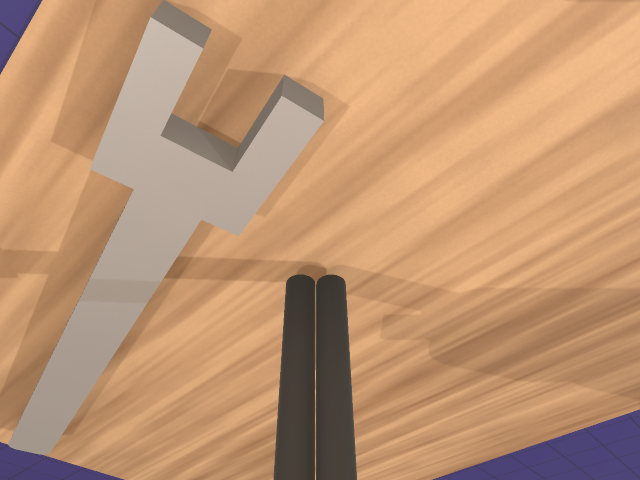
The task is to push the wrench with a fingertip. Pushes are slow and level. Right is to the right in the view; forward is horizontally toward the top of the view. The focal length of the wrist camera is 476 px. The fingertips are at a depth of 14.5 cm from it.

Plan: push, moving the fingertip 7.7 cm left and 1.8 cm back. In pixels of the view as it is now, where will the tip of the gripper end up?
[82, 320]

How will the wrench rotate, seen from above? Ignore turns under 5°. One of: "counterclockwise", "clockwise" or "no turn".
no turn
